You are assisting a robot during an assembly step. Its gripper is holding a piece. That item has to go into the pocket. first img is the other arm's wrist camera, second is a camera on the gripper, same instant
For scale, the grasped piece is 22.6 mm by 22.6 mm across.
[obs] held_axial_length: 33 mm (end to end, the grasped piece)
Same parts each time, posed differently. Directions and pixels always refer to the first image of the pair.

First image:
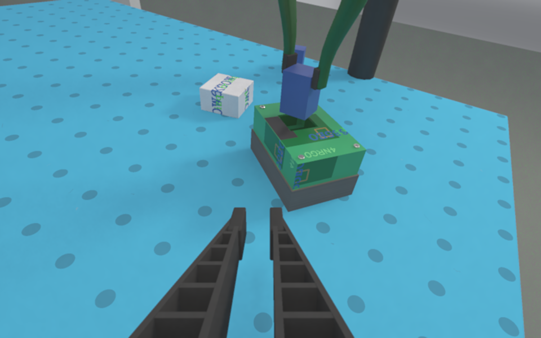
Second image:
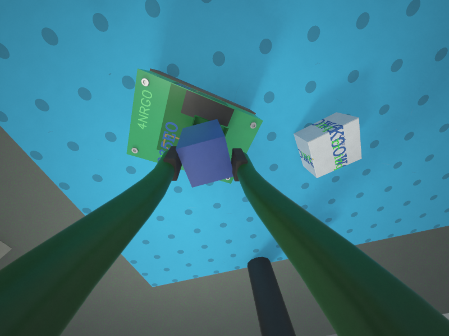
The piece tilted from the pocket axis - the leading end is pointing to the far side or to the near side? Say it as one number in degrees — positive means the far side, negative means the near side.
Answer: -2

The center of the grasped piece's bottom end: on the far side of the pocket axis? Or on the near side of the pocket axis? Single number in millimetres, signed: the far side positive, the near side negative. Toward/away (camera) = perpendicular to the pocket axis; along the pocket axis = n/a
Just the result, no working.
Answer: -2.0

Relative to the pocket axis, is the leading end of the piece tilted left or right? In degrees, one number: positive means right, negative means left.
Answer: 2

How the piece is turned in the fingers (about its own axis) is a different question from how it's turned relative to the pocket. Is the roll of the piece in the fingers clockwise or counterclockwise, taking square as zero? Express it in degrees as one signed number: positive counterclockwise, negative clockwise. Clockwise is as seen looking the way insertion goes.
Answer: 17

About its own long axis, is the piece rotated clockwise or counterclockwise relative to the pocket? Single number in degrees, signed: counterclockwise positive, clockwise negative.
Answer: 35

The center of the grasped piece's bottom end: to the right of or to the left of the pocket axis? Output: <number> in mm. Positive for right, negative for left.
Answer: -0.6

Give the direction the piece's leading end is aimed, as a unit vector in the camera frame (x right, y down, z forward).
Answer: [-0.06, 0.79, 0.61]

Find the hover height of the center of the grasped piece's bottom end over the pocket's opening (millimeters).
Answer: 10.2 mm

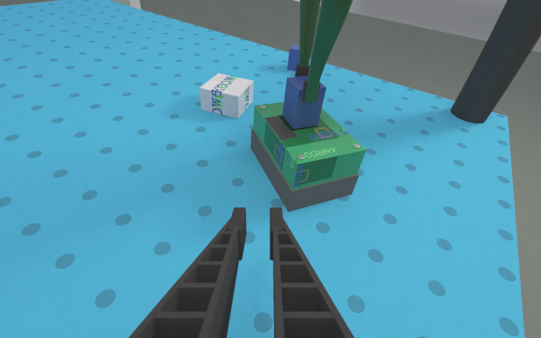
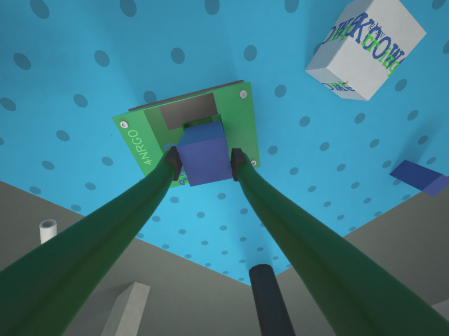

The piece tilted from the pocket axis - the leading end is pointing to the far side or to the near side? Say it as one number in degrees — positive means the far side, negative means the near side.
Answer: 0

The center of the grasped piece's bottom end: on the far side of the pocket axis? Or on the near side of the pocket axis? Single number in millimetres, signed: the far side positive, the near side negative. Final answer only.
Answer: 1.5

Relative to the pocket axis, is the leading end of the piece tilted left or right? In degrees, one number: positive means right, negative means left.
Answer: 0

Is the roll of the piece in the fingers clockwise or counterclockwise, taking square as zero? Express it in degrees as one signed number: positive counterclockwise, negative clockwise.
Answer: 15

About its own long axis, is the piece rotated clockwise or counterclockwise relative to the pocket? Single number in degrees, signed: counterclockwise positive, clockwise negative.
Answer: -2

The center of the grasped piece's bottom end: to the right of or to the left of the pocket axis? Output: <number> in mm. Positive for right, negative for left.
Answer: 1.7

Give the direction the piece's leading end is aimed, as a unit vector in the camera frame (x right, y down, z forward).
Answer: [-0.08, 0.75, 0.65]

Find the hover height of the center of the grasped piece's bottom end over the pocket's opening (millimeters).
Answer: 0.3 mm

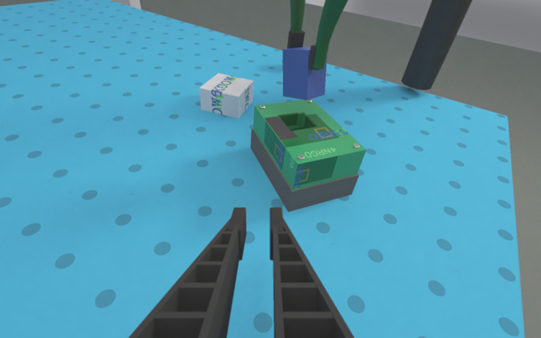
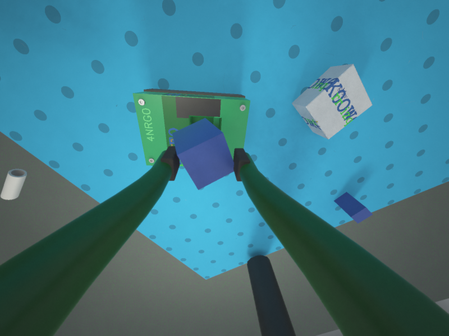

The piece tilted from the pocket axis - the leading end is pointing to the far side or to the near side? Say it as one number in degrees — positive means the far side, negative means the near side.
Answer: -13

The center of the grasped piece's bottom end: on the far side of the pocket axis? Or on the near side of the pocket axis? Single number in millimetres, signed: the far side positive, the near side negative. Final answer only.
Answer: -5.4

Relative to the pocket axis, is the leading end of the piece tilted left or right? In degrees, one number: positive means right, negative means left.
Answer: 8

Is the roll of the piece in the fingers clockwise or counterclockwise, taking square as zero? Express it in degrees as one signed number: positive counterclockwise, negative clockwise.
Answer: 24

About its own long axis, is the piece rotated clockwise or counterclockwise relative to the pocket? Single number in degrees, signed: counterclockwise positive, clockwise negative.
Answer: 24

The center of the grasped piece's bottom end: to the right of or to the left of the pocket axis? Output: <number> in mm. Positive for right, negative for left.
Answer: 1.6

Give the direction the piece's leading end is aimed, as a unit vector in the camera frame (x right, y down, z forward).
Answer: [0.03, 0.89, 0.45]

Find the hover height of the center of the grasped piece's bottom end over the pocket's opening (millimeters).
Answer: 25.5 mm

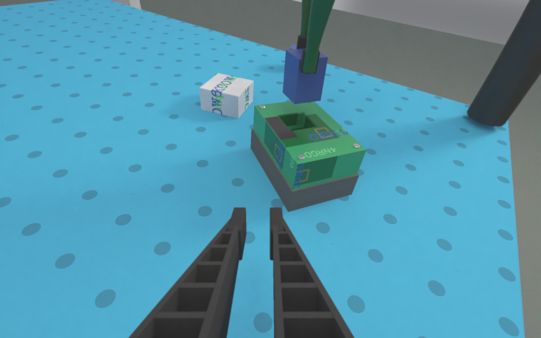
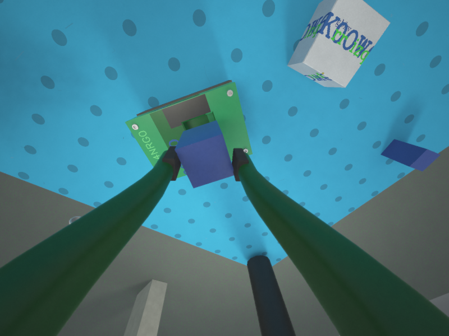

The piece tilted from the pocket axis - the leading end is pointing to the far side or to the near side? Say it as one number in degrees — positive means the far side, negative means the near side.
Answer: -1

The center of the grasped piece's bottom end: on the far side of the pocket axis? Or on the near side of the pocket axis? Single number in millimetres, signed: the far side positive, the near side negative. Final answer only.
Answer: 2.5

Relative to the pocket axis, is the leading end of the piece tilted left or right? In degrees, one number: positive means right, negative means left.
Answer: 2

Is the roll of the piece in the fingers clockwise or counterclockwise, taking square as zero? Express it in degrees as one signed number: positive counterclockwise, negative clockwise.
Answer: 20

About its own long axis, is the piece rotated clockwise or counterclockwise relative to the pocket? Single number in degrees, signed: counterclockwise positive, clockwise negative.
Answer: -1

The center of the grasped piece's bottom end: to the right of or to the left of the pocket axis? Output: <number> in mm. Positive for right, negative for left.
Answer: -0.3

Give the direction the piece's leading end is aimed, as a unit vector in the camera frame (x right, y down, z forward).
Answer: [-0.05, 0.78, 0.63]

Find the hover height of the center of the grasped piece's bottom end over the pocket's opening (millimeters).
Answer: 20.8 mm
